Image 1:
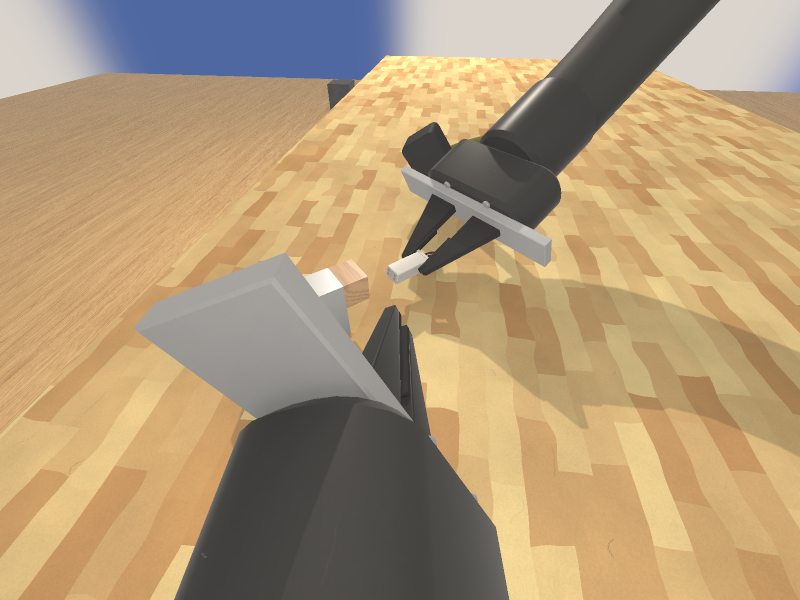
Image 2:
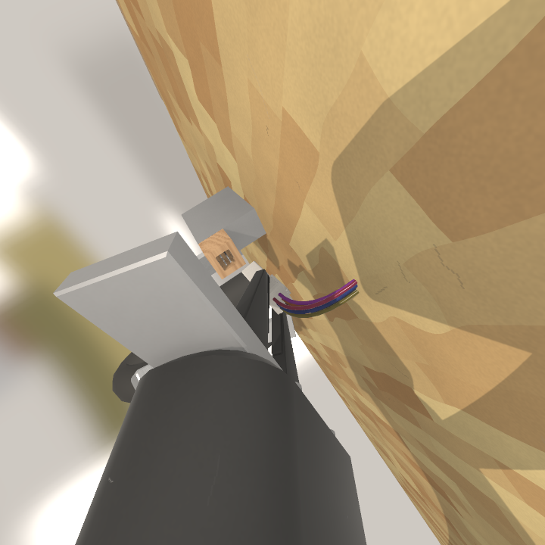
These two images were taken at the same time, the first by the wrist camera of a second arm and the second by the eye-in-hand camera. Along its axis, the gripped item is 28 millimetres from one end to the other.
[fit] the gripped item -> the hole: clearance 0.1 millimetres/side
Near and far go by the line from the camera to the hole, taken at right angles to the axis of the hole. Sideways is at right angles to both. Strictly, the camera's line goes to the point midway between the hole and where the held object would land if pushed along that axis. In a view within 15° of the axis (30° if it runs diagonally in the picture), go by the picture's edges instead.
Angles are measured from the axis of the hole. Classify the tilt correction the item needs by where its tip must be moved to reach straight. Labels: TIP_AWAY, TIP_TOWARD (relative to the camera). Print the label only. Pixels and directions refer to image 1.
TIP_AWAY
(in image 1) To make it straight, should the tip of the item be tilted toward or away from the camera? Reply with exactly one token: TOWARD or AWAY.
AWAY
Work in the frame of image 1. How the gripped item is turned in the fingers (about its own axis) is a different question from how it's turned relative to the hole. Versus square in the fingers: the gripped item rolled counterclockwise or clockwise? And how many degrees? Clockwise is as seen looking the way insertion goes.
Counterclockwise, 7 deg
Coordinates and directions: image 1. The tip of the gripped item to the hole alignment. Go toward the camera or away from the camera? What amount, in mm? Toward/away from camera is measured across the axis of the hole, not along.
Toward, 5.2 mm
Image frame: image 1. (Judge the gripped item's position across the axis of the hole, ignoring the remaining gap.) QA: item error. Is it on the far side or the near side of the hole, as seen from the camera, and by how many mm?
Far side, 5.2 mm
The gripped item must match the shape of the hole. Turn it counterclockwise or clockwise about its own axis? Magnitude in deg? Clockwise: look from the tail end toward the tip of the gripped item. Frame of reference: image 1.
Clockwise, 7 deg
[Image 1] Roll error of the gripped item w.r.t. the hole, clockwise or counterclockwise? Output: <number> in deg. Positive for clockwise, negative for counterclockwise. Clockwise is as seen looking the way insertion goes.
-7
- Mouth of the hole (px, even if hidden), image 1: [360, 278]
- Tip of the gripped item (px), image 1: [391, 275]
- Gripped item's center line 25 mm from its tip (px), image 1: [420, 261]
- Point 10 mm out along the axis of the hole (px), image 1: [375, 272]
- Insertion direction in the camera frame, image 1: [-0.83, 0.39, -0.40]
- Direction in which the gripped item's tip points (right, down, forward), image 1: [-0.76, 0.42, -0.50]
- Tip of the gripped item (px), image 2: [253, 272]
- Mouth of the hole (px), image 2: [226, 260]
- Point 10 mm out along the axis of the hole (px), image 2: [232, 269]
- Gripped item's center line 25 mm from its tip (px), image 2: [276, 296]
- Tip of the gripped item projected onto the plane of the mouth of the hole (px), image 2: [237, 253]
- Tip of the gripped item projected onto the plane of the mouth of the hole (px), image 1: [361, 288]
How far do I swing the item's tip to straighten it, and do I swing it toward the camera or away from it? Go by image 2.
6°, toward the camera
